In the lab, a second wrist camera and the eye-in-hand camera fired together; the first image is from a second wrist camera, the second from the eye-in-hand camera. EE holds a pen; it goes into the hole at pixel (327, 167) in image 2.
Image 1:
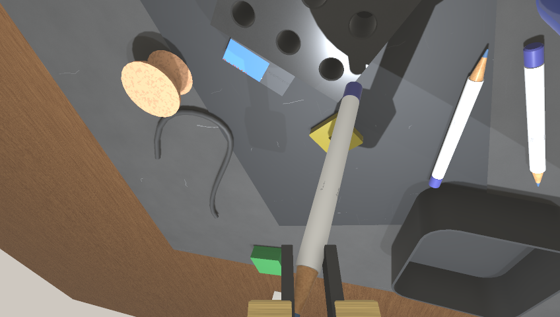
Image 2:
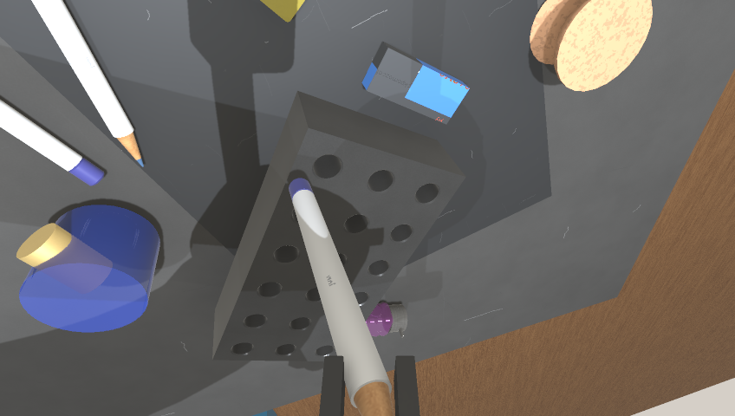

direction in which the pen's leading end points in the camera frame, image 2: [-0.30, -0.48, 0.83]
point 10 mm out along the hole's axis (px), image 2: (331, 178)
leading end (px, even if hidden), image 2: (299, 186)
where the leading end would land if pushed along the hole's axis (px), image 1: (356, 75)

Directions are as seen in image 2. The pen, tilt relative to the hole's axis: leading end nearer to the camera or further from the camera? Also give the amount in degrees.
9 deg further

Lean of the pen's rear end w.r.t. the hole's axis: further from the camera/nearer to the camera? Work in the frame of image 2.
nearer
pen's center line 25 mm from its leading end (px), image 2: (308, 212)

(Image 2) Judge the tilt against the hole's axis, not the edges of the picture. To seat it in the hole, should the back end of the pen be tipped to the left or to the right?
left
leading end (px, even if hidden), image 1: (354, 87)
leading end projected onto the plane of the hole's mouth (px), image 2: (295, 169)
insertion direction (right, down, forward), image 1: [0.26, -0.67, 0.69]
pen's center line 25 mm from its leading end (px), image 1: (346, 115)

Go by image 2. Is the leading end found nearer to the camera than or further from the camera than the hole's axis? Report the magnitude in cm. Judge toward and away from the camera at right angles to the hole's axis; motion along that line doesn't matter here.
0.4 cm nearer
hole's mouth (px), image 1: (331, 69)

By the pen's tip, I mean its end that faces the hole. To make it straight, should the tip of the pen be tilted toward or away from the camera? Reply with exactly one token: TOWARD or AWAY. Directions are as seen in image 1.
AWAY

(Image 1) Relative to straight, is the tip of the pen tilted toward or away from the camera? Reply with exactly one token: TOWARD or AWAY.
TOWARD
